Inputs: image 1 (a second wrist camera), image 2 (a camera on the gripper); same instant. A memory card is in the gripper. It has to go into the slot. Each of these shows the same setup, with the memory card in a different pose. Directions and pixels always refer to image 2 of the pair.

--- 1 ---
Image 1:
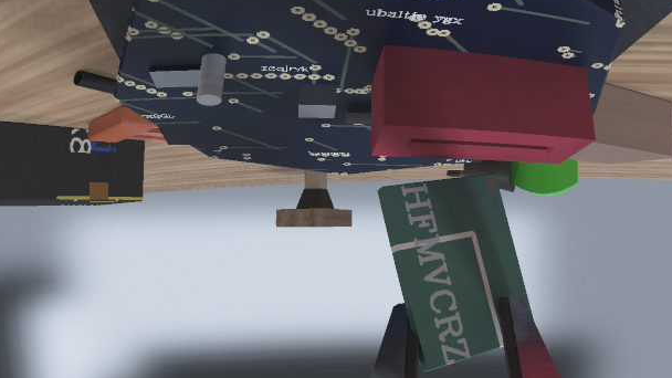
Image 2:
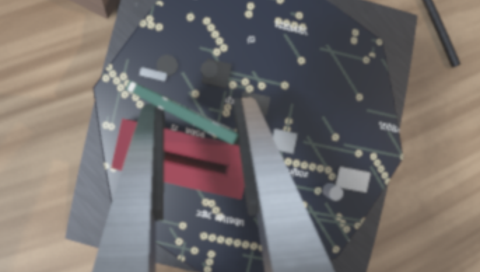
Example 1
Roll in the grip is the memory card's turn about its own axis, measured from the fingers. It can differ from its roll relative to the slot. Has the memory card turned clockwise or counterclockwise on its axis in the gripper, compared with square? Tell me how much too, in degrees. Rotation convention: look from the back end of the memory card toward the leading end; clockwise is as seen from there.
30° clockwise
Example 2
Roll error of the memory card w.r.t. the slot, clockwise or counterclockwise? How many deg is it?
13° clockwise
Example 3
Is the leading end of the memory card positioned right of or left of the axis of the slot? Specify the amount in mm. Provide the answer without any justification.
7.2 mm right
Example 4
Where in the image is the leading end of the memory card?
[208, 122]
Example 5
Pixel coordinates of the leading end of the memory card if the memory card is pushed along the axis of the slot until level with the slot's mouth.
[208, 122]

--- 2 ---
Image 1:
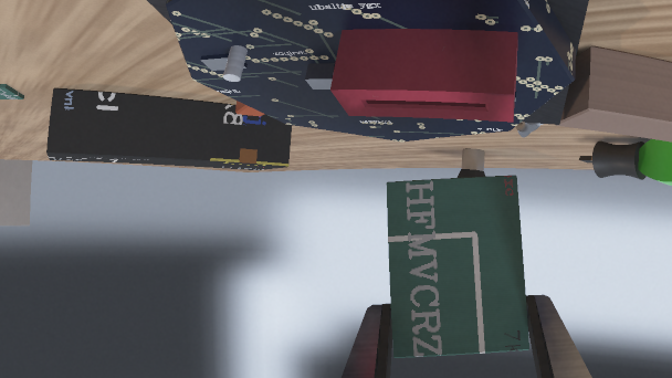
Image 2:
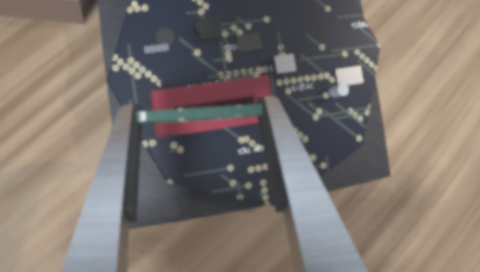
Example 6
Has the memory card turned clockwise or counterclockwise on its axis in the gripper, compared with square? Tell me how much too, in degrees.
0°
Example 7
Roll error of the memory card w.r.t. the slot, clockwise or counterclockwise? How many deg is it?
5° clockwise
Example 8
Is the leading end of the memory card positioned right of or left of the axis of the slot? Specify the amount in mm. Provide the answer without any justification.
6.8 mm left
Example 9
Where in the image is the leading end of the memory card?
[199, 116]
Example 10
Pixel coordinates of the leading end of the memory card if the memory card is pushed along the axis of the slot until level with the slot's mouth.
[192, 119]

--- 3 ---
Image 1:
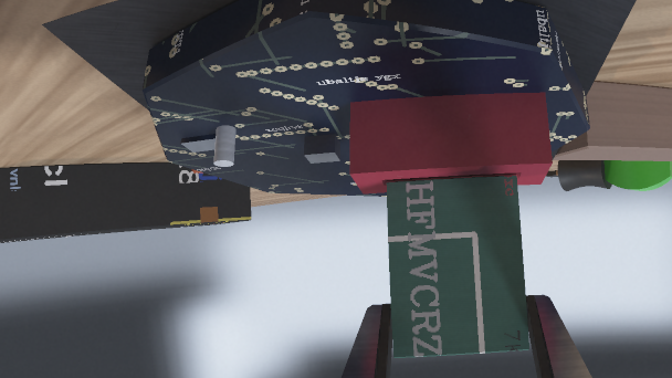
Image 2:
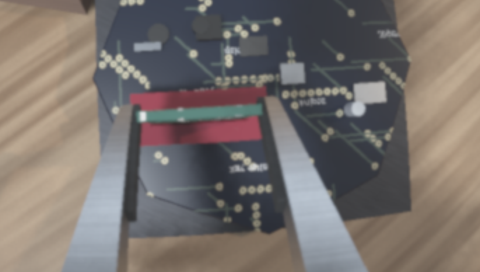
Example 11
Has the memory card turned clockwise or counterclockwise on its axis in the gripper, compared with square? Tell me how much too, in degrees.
0°
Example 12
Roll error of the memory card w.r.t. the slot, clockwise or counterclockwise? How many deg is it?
0°
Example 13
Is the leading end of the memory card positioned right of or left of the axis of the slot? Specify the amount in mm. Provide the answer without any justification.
0.0 mm
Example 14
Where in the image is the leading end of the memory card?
[199, 116]
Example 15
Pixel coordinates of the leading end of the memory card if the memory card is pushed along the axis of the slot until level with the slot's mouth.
[199, 116]
